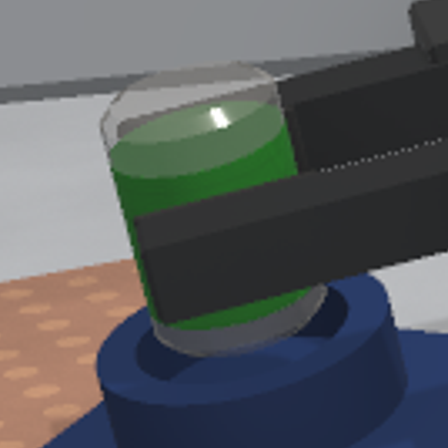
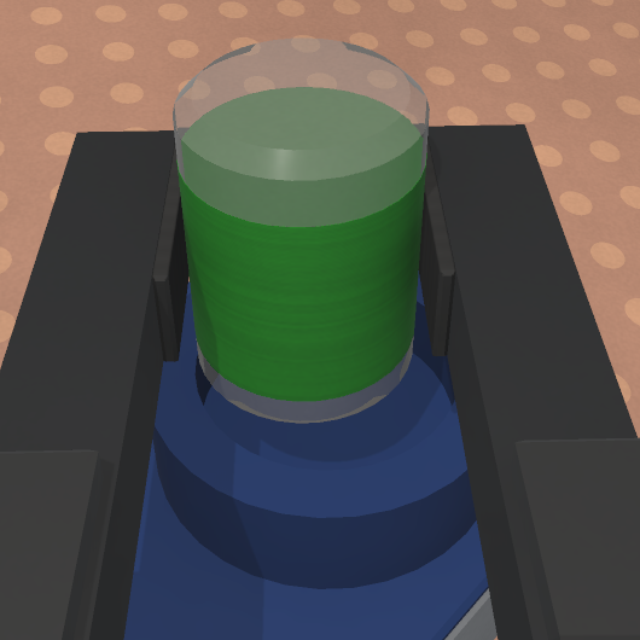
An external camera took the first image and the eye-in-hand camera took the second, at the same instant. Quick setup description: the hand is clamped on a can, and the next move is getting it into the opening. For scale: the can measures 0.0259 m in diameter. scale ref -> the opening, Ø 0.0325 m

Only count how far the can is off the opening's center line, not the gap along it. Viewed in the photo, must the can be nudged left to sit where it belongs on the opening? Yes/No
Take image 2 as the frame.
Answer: No

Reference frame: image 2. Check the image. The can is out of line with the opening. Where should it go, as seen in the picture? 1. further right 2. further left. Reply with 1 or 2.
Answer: 1
